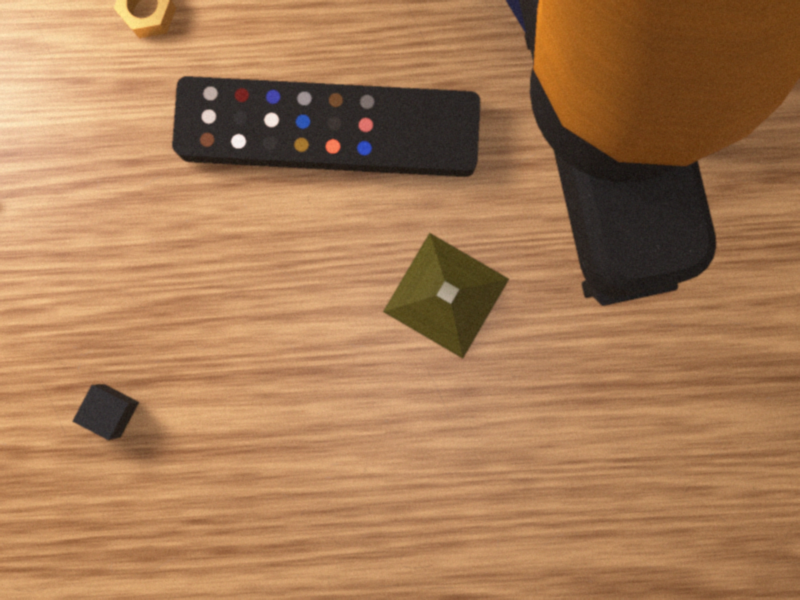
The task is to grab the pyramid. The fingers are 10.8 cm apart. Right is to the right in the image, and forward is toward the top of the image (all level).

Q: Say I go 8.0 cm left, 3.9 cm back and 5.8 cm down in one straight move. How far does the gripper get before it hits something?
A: About 9.5 cm
